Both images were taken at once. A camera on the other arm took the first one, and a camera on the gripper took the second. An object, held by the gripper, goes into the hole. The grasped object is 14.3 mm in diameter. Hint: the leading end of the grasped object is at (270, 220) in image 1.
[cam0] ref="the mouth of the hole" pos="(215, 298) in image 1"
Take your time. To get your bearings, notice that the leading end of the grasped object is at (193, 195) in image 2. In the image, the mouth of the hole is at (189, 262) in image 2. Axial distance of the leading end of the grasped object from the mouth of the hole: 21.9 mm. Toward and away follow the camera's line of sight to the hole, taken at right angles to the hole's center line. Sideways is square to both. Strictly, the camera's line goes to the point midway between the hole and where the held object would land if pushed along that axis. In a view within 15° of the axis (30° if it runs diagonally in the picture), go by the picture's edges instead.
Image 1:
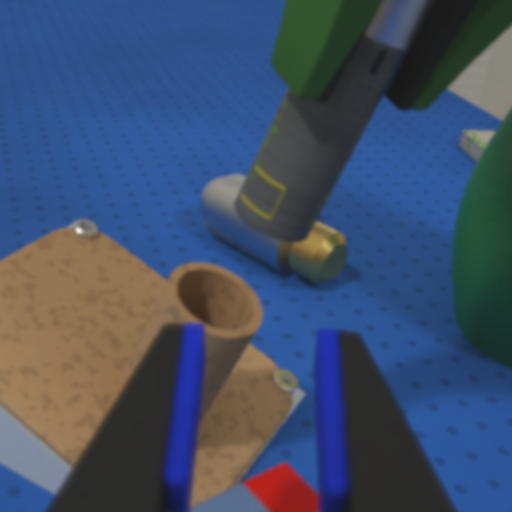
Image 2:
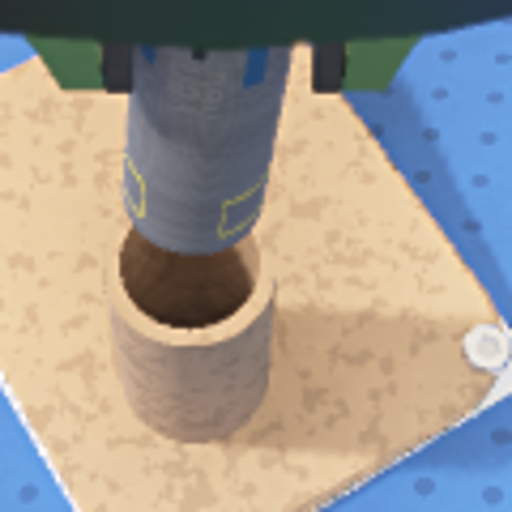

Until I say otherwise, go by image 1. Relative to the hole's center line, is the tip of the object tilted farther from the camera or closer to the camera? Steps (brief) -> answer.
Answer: If it were straight, the object would be seen about 58° from end-on
It's seen about 67° from end-on
Its rear end leans 67 - 58 = 9° farther from the camera, so its tip points closer to the camera
Answer: closer

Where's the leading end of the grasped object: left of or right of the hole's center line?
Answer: right

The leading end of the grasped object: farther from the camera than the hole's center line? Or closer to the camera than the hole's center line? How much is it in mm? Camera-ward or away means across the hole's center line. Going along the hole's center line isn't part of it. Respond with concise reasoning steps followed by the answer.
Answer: Image 1: tip at (270, 220), hole at (215, 298)
Image 2: tip at (193, 195), hole at (189, 262)
Let g be the gap along the axis, d the offset away from image 1's camera, and s the offset to the right in image 1
s ≈ 1.8 mm
In image 1 it looks 16.6 mm out along the axis: 0.78 g + 0.63 d = 16.6
In image 2 it looks 0.7 mm across the axis (right is positive): 0.76 d + 0.65 s = 0.7
Solving: g = 21.8 mm, d = -0.6 mm
Answer: 0.6 mm closer
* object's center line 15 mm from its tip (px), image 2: (204, 108)
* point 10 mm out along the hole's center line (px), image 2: (188, 226)
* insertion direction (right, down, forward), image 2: [0.00, 0.46, 0.89]
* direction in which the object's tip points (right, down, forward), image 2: [-0.08, 0.58, 0.81]
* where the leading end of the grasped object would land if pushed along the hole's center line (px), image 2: (196, 277)
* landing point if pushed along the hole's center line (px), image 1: (222, 304)

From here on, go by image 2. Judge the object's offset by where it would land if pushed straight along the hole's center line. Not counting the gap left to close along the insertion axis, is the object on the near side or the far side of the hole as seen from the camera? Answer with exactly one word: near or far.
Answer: near

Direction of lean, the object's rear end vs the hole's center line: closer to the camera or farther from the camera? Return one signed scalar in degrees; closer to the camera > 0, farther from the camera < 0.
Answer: -8

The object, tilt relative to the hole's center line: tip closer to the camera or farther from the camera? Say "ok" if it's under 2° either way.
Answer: closer
